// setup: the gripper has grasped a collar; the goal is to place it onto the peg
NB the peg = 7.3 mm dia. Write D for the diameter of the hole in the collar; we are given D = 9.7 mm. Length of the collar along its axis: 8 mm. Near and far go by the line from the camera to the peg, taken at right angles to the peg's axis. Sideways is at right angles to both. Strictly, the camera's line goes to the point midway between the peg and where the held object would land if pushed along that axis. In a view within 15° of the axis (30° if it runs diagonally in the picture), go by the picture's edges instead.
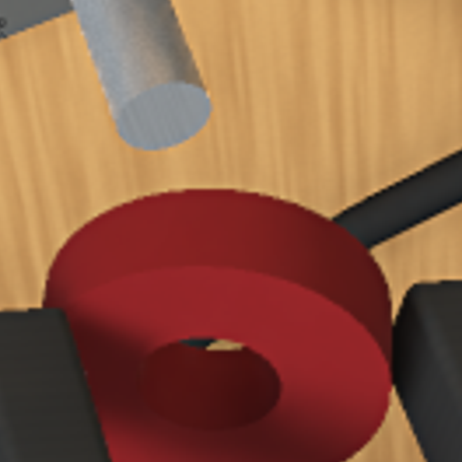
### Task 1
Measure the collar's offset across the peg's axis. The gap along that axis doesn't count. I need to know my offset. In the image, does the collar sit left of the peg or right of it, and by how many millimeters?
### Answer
Left of it, 1 mm
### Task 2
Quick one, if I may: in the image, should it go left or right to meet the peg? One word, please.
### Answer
right
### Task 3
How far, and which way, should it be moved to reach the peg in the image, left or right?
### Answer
1 mm right
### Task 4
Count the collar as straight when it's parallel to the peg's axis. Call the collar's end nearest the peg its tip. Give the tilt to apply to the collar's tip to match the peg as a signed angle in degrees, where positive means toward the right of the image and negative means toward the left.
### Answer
-17°
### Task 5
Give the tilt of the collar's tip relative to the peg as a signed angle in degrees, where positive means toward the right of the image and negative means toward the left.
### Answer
+17°
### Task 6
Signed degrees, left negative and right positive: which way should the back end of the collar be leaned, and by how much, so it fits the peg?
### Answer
+17°
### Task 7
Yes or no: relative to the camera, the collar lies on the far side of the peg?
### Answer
No
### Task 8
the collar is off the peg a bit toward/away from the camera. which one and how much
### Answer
toward, 2 mm
